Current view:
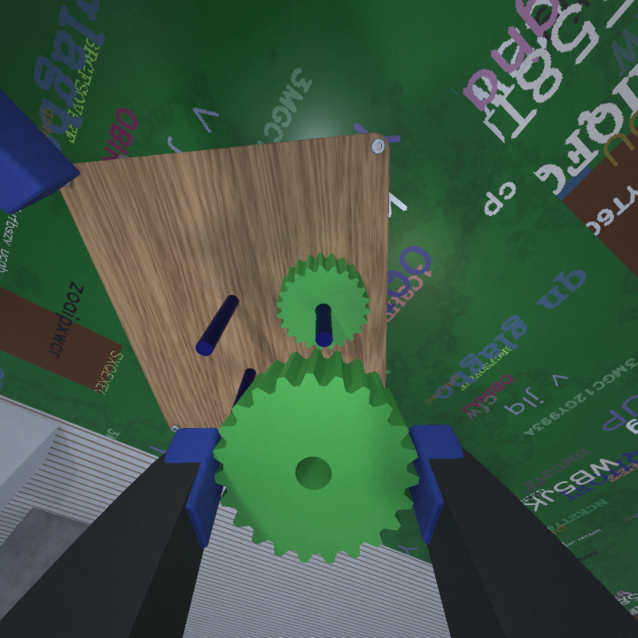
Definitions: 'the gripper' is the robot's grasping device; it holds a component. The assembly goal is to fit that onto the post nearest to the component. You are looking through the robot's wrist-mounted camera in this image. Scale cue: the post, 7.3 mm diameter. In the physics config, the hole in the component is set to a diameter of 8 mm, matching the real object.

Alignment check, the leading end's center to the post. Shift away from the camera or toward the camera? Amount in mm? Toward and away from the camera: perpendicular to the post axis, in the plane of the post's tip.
Toward, 2.0 mm
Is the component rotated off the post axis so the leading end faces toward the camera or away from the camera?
Away
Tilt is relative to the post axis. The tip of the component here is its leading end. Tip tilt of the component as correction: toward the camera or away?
As correction, the tip should be tilted 20° toward the camera.
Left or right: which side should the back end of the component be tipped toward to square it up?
Right
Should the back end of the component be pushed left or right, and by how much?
Right, 3°
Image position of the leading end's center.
[319, 425]
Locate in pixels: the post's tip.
[324, 339]
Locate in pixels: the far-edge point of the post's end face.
[324, 347]
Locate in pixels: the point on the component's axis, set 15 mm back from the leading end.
[315, 456]
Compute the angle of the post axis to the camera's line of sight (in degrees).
32 deg
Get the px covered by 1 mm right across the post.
2.4
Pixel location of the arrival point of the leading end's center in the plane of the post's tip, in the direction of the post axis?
[319, 343]
